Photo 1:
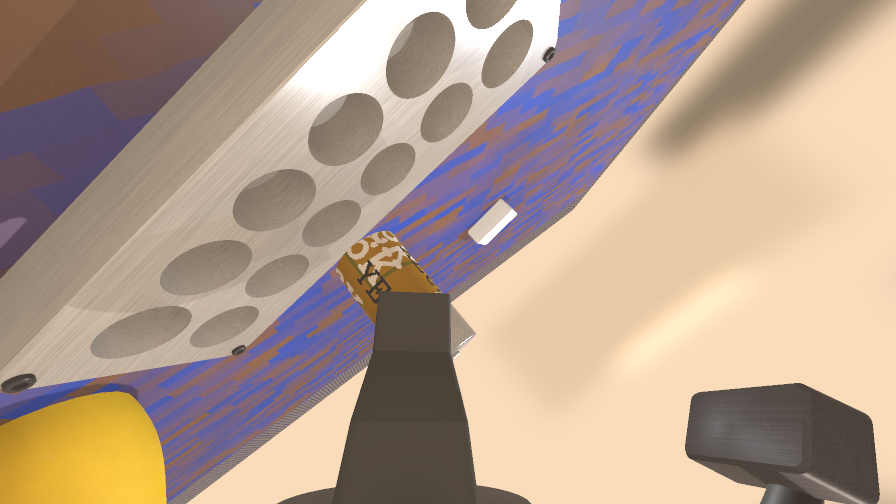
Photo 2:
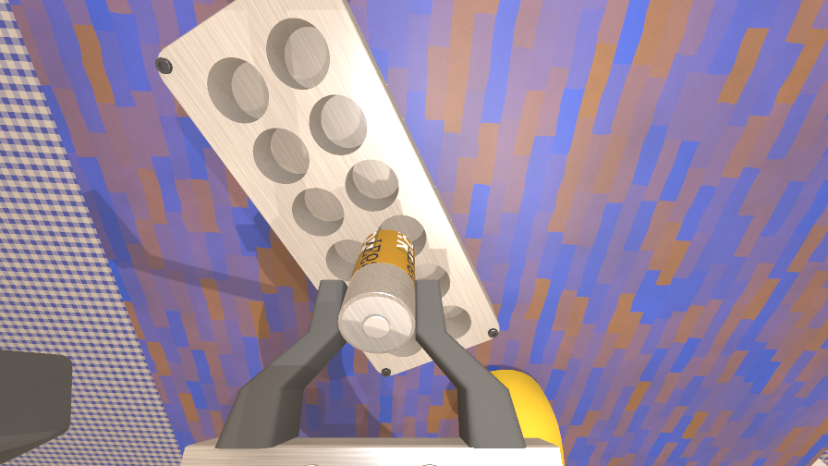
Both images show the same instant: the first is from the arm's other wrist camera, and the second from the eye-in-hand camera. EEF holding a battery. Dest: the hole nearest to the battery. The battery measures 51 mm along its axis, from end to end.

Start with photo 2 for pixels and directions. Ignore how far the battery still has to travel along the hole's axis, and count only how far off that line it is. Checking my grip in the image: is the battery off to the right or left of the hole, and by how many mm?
Left, 5.9 mm
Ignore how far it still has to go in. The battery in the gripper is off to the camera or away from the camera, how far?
To the camera, 1.2 mm.
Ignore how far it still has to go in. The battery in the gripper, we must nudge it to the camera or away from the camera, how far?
Away from the camera, 1.2 mm.
